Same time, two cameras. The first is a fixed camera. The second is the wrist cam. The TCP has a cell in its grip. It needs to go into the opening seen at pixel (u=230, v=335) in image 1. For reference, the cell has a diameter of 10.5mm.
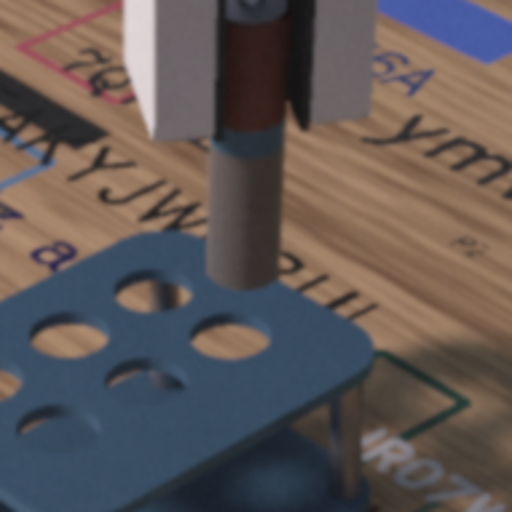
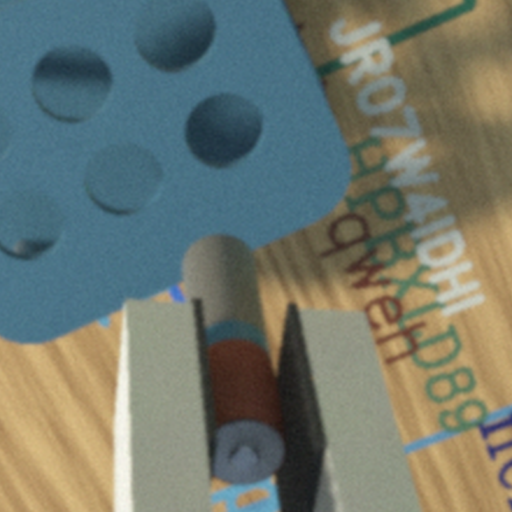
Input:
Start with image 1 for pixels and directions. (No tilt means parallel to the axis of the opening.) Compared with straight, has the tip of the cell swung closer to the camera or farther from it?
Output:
farther
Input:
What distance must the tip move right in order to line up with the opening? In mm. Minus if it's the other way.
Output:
-2
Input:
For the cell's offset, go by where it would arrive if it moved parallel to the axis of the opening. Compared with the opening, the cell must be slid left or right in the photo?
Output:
Left
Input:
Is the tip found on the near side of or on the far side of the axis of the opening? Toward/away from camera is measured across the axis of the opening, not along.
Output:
near side
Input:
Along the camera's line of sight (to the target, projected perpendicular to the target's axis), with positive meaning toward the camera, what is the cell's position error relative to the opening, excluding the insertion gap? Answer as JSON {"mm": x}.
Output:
{"mm": 13}
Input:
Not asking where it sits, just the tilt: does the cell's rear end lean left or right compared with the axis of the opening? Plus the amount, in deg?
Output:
right, 1°
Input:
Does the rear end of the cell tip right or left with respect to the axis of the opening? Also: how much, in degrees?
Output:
right, 1°
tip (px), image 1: (243, 270)
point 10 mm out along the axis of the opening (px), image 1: (230, 279)
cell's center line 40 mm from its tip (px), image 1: (250, 29)
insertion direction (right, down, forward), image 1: [0.05, 0.78, 0.63]
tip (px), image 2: (218, 264)
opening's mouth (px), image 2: (224, 131)
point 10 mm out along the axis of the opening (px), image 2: (229, 156)
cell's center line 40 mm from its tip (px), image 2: (241, 432)
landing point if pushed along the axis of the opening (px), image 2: (209, 208)
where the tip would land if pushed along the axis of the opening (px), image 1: (243, 383)
